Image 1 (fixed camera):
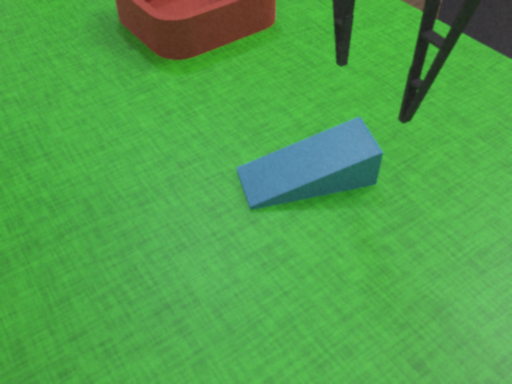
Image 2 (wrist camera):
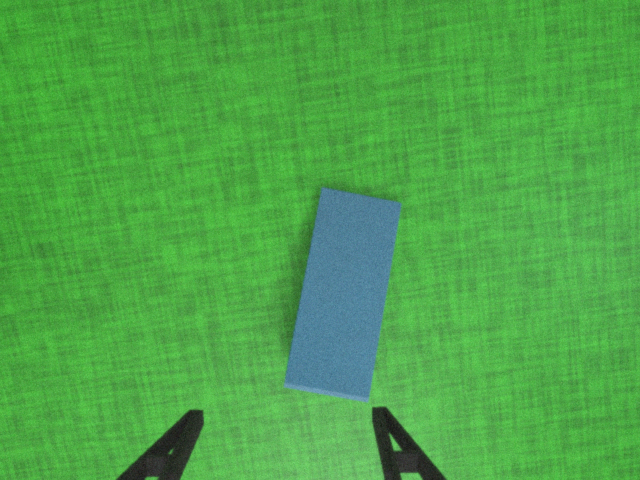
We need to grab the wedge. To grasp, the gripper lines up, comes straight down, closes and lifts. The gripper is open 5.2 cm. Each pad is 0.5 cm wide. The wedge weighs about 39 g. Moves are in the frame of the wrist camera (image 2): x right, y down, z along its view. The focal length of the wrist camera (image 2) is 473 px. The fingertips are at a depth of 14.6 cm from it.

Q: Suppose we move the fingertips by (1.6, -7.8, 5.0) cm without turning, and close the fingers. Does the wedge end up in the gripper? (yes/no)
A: no

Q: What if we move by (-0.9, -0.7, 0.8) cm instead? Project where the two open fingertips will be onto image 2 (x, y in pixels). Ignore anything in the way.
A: (183, 386) and (343, 384)

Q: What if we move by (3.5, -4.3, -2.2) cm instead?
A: (315, 283) and (512, 280)

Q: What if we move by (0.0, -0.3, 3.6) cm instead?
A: (226, 373) and (361, 371)

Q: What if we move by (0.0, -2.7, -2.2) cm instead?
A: (183, 345) and (381, 342)

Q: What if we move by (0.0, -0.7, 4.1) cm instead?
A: (229, 360) and (360, 358)

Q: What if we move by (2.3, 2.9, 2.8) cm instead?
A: (285, 465) and (426, 463)

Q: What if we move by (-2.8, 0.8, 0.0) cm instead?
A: (114, 442) and (282, 439)

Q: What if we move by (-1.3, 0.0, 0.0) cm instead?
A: (162, 416) and (330, 414)
